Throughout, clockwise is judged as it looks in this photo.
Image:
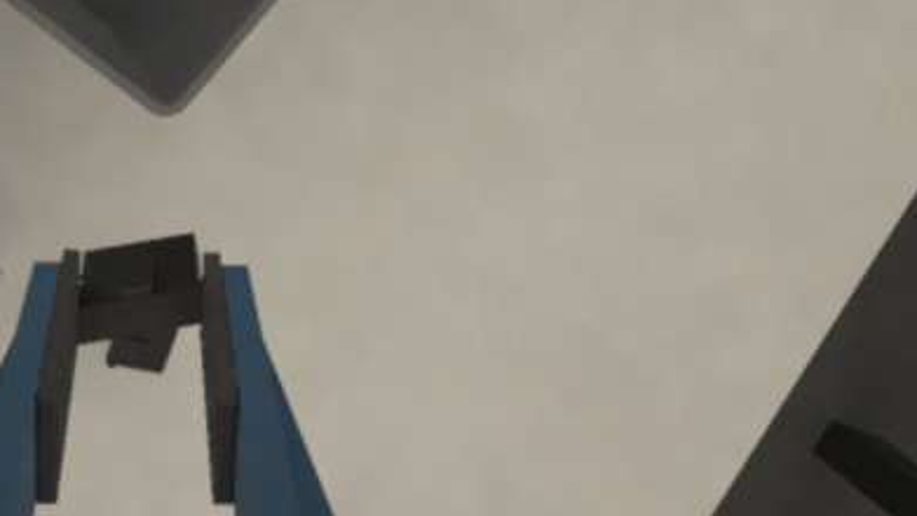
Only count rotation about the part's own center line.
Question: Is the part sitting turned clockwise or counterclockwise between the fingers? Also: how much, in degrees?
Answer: Counterclockwise, 12 degrees
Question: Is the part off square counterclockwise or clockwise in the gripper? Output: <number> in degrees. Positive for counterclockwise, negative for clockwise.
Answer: +12
